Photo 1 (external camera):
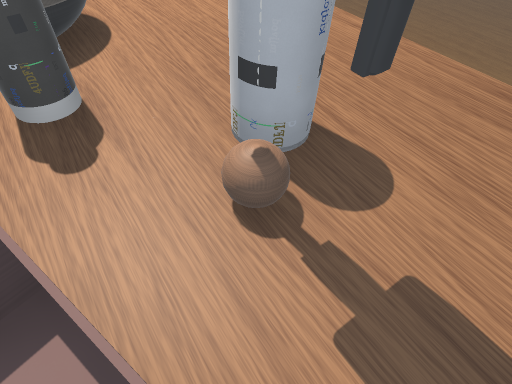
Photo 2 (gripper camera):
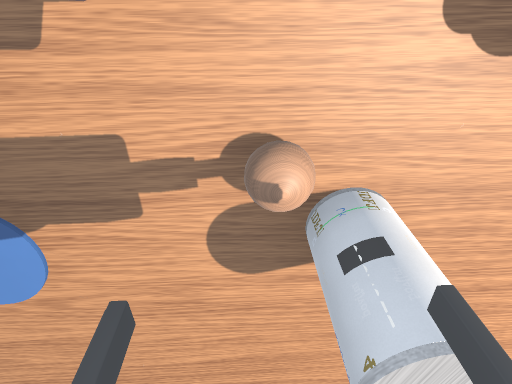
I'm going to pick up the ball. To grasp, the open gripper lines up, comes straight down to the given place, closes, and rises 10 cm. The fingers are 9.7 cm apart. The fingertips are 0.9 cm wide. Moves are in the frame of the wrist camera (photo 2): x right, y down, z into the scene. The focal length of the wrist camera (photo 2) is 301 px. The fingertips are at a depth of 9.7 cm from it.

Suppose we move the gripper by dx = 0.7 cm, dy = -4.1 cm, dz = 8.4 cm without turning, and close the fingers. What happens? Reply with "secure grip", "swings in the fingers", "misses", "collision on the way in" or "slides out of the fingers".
secure grip

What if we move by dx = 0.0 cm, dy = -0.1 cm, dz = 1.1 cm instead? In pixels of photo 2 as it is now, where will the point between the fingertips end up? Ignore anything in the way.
(280, 292)

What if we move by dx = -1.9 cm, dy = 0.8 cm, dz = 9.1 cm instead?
(239, 262)

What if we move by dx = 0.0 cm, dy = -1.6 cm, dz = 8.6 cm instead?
(270, 225)
